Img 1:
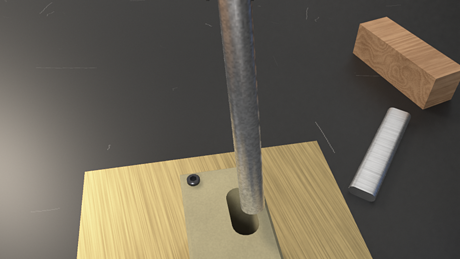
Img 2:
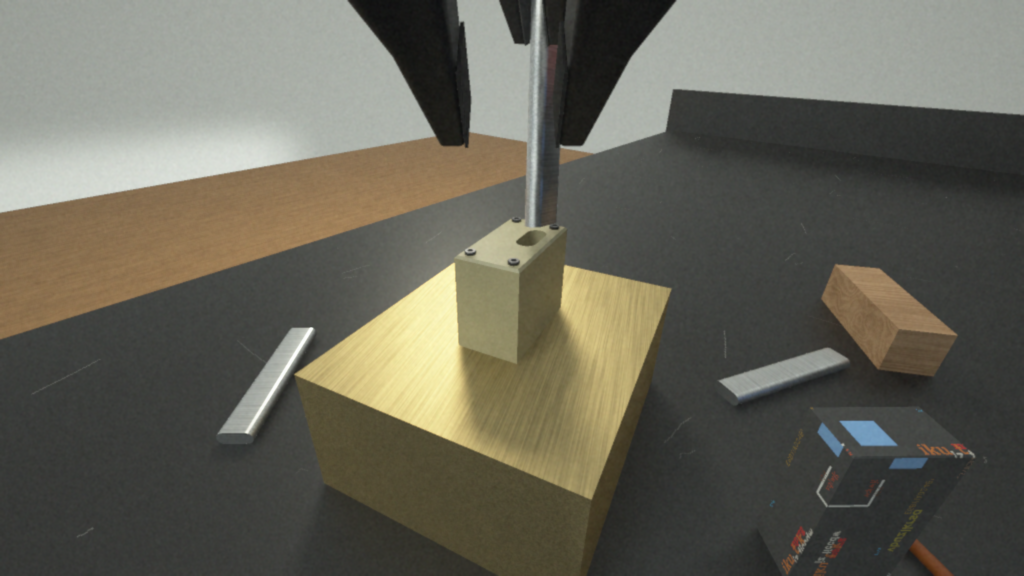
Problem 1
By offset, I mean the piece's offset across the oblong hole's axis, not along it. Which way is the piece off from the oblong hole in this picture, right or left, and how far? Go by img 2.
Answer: Right, 4.4 mm
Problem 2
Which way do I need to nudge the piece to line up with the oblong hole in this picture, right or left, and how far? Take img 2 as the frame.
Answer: Left, 4.4 mm
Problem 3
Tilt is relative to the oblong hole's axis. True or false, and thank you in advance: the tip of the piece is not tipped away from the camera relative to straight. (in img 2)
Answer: True
